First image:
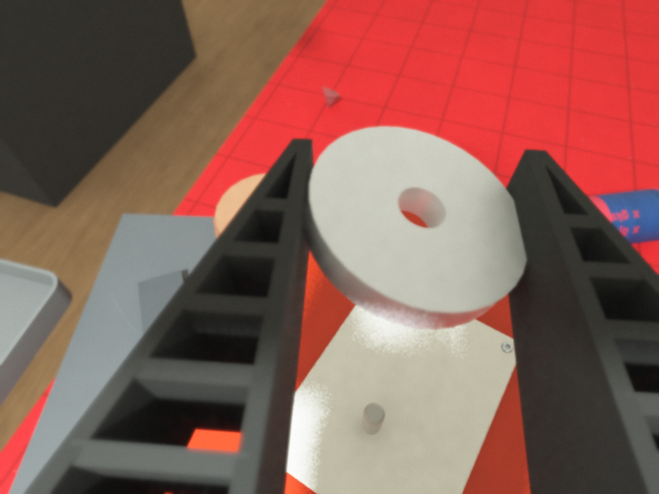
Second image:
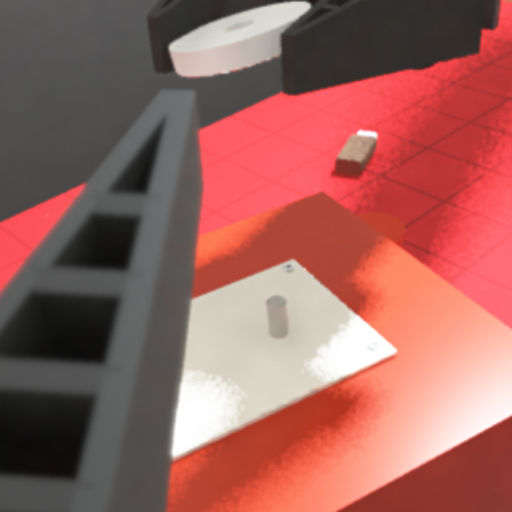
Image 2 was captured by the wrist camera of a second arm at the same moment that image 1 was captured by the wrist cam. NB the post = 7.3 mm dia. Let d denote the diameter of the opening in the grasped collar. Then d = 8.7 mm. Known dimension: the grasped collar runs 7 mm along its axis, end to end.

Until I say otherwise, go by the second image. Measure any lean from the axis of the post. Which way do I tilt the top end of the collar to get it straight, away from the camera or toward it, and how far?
Toward the camera, 8 degrees
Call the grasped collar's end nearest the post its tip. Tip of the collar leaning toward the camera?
Yes
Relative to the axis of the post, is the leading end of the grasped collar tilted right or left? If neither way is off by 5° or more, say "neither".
Right
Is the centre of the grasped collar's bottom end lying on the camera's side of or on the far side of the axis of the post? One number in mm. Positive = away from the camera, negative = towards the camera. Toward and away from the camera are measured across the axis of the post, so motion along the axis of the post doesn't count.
-7.0
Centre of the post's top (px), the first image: [374, 412]
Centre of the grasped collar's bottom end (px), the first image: [407, 229]
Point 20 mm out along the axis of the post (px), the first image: [379, 394]
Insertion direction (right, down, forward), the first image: [0.00, 0.58, 0.81]
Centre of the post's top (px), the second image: [276, 300]
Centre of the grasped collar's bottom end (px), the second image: [245, 50]
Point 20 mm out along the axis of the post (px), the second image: [272, 252]
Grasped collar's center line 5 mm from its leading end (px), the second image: [240, 31]
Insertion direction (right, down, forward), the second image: [0.08, 0.80, 0.60]
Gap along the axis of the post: 90.7 mm
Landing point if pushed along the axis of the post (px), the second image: [268, 313]
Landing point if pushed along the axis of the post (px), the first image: [370, 390]
